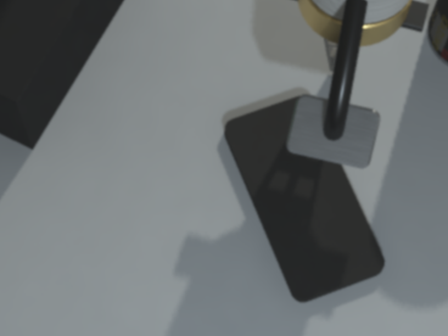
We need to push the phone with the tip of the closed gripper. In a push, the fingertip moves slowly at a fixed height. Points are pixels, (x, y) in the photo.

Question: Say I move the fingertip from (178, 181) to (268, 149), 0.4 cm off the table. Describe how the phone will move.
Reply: It slides, and turns clockwise by about 15° (seen from above).
